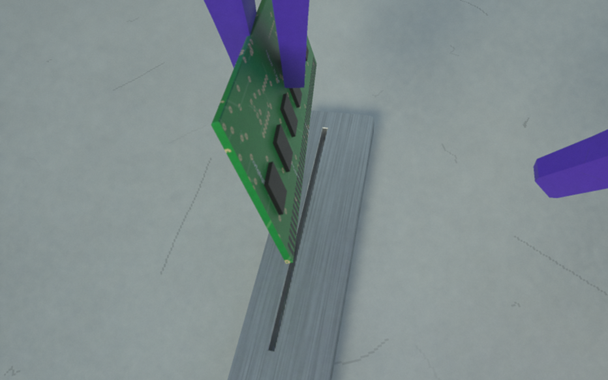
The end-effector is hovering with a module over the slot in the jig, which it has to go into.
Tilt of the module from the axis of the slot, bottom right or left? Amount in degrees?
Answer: 11° right
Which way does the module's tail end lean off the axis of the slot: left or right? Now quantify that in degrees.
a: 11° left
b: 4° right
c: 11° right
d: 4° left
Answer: a
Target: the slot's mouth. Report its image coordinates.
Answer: [301, 223]
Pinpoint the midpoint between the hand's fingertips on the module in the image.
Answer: [274, 76]
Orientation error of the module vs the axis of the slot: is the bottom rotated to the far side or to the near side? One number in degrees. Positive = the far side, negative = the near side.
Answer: -18
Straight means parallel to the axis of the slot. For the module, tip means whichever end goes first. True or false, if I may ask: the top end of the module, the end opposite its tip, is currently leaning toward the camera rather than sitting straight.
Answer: False
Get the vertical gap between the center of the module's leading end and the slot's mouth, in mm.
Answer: 46.9
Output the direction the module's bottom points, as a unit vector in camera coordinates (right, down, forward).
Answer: [0.31, 0.72, 0.61]
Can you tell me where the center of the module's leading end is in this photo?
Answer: [305, 138]
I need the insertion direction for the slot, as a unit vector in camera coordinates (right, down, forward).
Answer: [0.09, 0.54, 0.83]
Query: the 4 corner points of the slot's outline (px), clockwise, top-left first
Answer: [321, 131], [326, 131], [275, 344], [269, 343]
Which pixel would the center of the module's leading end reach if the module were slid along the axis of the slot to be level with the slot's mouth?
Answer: [318, 221]
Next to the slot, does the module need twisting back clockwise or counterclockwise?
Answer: clockwise
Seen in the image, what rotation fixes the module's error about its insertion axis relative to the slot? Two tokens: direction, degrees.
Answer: clockwise 11
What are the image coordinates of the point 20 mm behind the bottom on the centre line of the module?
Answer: [280, 76]
